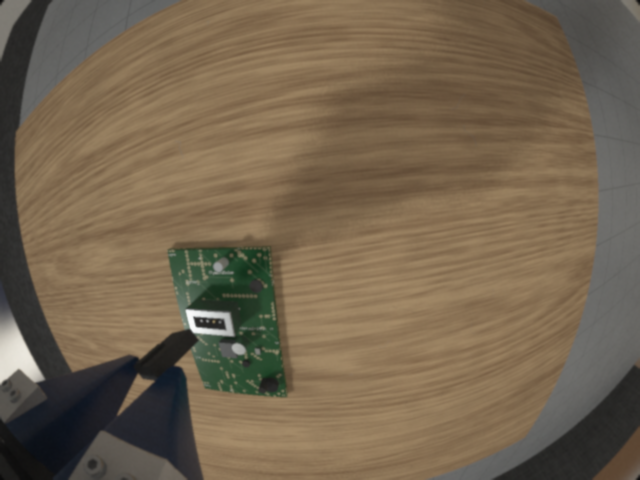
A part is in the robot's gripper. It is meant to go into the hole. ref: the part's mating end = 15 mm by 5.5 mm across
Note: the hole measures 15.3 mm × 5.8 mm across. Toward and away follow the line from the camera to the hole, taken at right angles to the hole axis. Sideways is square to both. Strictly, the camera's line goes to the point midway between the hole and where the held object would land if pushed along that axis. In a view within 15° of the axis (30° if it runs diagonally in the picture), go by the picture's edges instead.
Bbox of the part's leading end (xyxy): [172, 327, 199, 343]

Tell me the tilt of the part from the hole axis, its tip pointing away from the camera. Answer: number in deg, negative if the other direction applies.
-15
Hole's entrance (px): (209, 323)
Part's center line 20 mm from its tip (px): (150, 368)
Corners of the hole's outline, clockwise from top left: (192, 315), (224, 318), (226, 330), (195, 327)
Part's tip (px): (185, 336)
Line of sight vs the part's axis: 62 degrees
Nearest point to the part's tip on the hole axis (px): (195, 340)

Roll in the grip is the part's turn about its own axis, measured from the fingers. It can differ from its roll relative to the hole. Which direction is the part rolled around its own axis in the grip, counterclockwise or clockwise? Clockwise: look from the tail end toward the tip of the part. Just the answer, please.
Counterclockwise
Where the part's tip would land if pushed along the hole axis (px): (199, 319)
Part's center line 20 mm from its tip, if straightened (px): (158, 367)

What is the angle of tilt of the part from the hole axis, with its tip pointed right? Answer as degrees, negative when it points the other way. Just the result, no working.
6

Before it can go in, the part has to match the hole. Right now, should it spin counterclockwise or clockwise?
clockwise

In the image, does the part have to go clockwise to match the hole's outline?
Yes.
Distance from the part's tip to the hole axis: 4.6 mm
